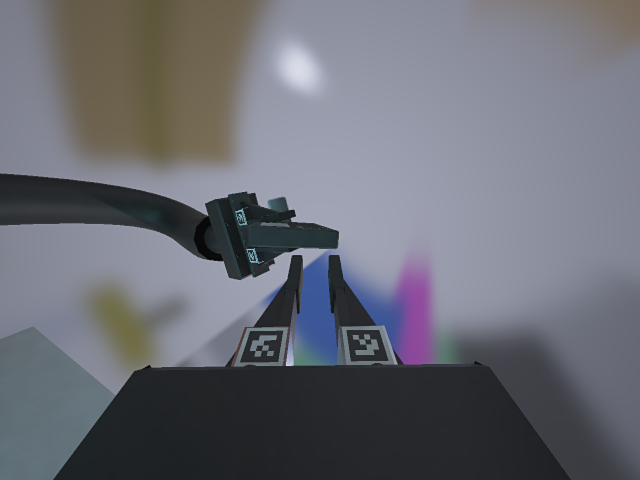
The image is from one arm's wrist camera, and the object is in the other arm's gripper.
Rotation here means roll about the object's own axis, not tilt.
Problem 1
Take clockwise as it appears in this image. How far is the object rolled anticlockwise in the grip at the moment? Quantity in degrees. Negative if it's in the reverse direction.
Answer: -18

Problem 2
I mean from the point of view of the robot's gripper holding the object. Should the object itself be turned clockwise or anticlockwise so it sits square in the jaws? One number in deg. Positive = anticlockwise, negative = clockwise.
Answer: -18

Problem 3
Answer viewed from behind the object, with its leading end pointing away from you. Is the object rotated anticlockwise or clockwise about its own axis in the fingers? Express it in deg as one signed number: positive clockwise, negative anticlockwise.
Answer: -18
